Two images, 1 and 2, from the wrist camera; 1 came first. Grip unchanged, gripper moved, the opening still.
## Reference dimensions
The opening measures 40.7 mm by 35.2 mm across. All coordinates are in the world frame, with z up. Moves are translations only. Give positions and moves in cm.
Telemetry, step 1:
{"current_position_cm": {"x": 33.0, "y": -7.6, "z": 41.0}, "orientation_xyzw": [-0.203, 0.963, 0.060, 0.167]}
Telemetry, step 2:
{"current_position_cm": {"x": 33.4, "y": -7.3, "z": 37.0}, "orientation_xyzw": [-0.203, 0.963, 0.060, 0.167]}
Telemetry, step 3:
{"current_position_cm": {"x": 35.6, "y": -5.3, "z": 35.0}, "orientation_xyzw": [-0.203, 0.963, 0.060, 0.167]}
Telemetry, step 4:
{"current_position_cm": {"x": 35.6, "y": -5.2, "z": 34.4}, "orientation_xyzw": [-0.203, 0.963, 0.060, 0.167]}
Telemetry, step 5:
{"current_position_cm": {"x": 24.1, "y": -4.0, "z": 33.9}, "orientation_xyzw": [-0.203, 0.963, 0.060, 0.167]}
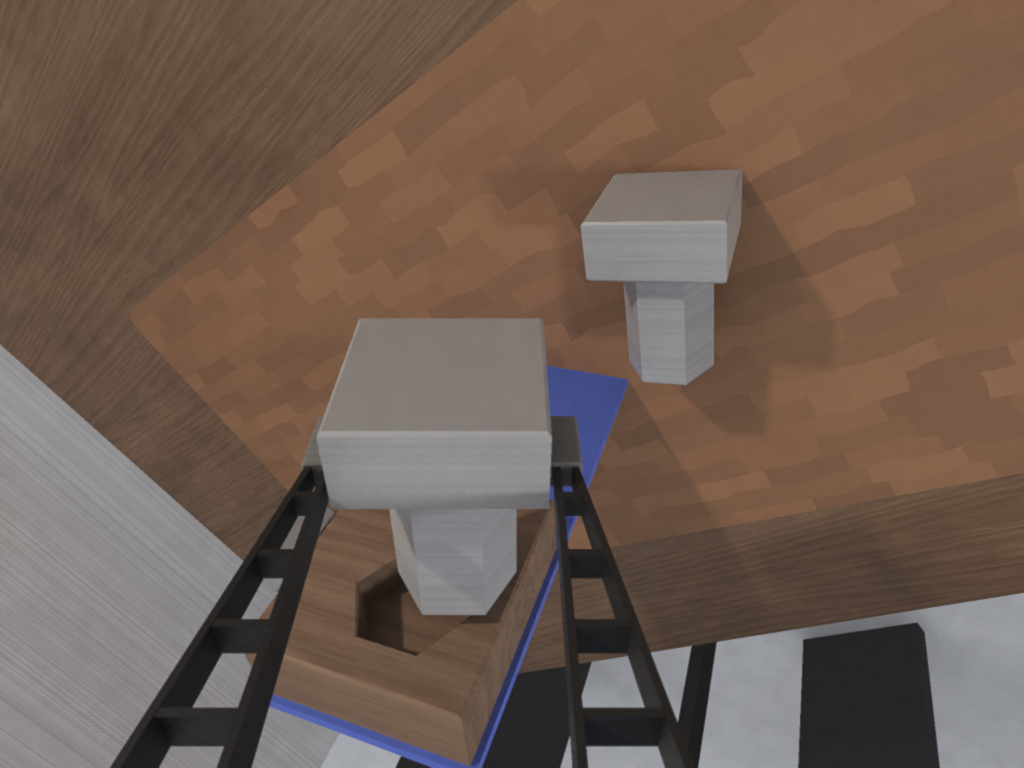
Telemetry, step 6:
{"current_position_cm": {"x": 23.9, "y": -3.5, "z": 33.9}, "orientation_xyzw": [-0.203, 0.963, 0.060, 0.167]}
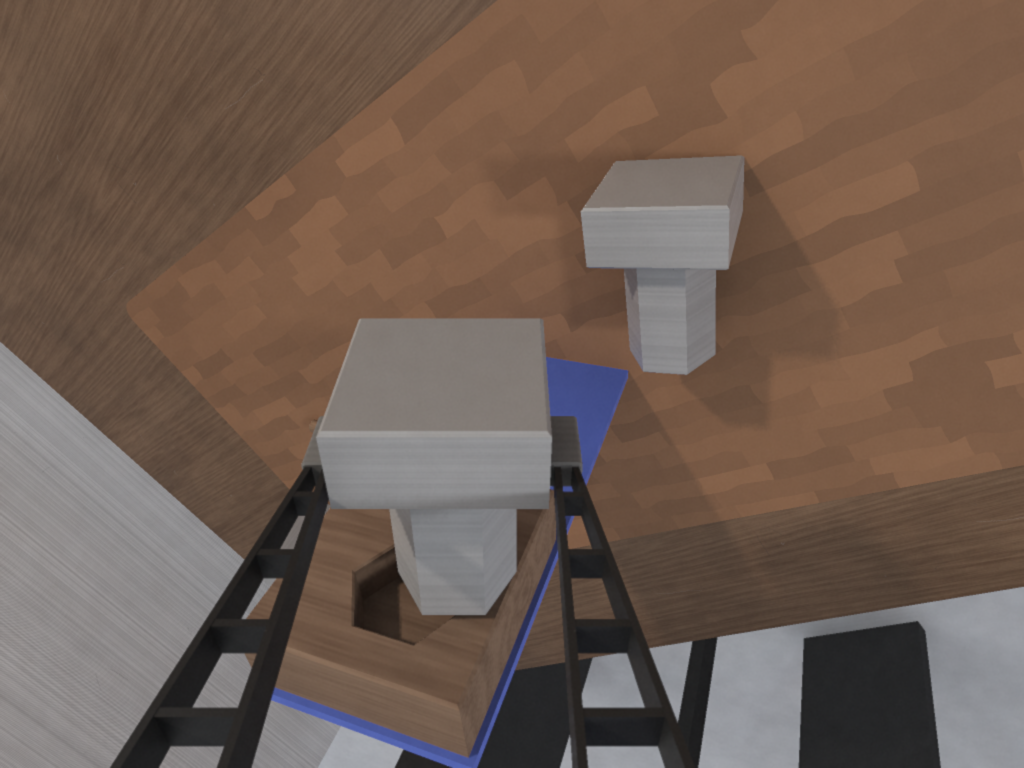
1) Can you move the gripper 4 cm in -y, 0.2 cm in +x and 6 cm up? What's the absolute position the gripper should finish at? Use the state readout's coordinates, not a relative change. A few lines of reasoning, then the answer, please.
Now at {"x": 23.9, "y": -3.5, "z": 33.9}
Move by {"x": 0.2, "y": -4.0, "z": 6.0}
x: 23.9 + 0.2 = 24.1
y: -3.5 - 4.0 = -7.5
z: 33.9 + 6.0 = 39.9
Answer: {"x": 24.1, "y": -7.5, "z": 39.9}
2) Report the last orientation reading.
[-0.203, 0.963, 0.060, 0.167]
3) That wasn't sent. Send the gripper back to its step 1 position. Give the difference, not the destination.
{"x": 9.1, "y": -4.1, "z": 7.1}
